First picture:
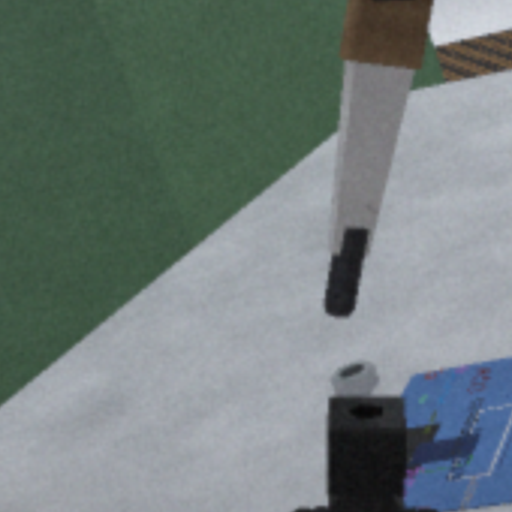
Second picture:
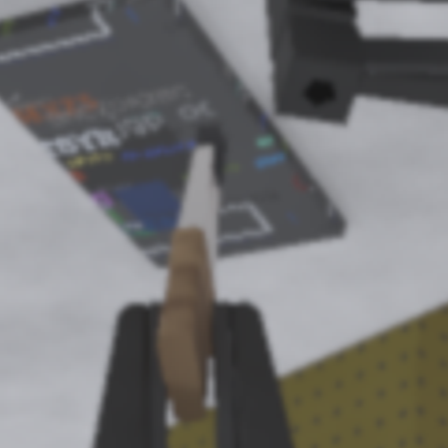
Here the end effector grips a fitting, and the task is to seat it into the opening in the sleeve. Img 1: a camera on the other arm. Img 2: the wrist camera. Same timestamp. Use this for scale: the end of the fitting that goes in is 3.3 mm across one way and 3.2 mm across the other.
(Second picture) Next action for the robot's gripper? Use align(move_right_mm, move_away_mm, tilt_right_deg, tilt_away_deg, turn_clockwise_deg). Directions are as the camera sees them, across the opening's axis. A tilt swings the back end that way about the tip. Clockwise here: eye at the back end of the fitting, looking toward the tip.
align(11.3, 0.3, 4, 11, 22)
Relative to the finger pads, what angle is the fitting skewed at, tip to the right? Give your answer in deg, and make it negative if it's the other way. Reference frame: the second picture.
5
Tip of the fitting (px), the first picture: (337, 314)
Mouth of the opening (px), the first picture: (366, 411)
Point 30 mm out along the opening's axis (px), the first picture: (369, 114)
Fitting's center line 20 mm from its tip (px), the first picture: (370, 123)
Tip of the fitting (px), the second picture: (210, 134)
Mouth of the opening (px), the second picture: (320, 93)
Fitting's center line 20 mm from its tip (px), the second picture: (199, 234)
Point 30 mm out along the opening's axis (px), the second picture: (343, 291)
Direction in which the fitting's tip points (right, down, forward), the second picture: [0.08, -0.51, 0.86]
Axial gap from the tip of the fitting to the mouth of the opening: 5.8 mm
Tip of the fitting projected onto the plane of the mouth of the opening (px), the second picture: (209, 100)
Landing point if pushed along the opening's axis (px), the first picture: (337, 364)
